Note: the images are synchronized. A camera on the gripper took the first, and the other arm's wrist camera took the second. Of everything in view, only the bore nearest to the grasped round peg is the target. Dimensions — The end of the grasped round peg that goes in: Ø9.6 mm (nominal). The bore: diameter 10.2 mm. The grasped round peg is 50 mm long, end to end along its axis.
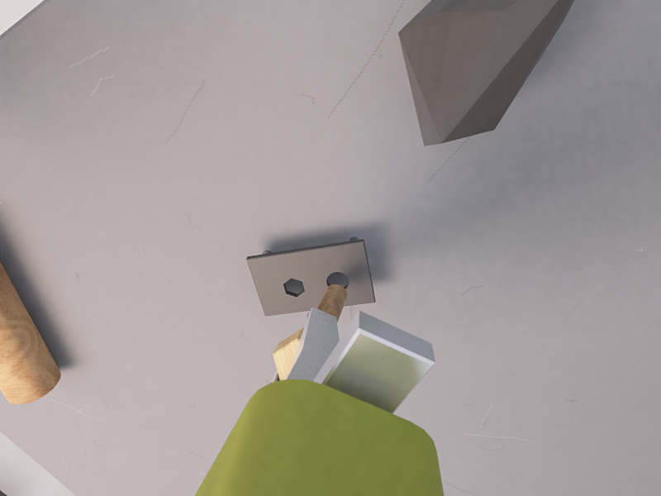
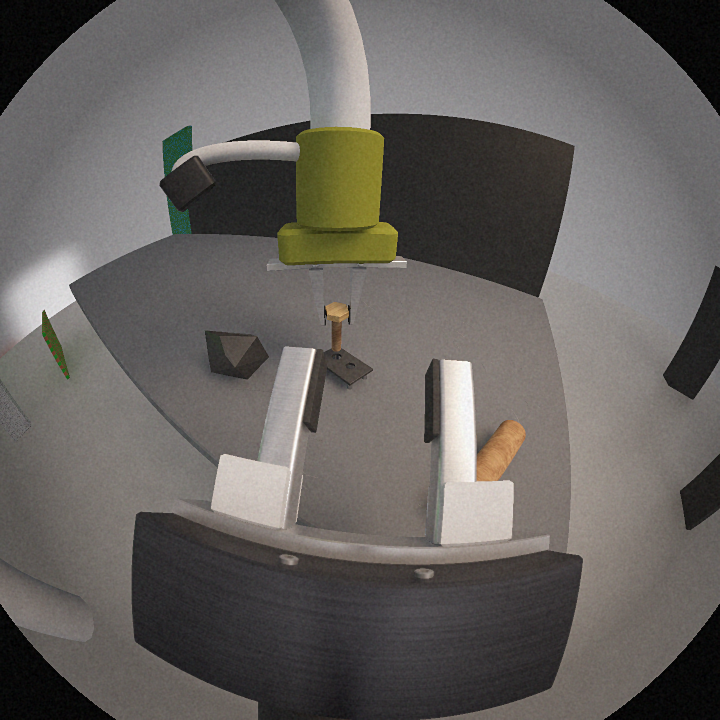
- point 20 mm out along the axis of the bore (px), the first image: (334,307)
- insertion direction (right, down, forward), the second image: [-0.04, 0.78, 0.63]
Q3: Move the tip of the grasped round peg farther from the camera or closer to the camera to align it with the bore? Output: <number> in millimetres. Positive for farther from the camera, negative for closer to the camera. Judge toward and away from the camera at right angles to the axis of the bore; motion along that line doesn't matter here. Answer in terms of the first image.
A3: 0.1
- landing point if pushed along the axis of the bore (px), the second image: (336,356)
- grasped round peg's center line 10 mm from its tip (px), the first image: (331,305)
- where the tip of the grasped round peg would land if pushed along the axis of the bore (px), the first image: (338,281)
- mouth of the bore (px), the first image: (337,281)
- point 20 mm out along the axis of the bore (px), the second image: (336,340)
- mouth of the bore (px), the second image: (336,356)
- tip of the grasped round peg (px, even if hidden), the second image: (336,348)
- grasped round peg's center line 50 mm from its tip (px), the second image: (336,308)
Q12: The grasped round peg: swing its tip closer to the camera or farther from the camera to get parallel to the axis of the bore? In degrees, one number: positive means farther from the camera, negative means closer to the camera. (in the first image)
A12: -3
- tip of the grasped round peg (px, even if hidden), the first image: (336,293)
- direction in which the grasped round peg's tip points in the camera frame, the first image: [0.22, -0.39, 0.89]
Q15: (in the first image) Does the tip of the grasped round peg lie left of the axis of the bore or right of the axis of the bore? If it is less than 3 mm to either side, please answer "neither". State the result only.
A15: neither
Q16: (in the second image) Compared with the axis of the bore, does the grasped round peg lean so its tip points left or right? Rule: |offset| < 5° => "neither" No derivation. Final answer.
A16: neither
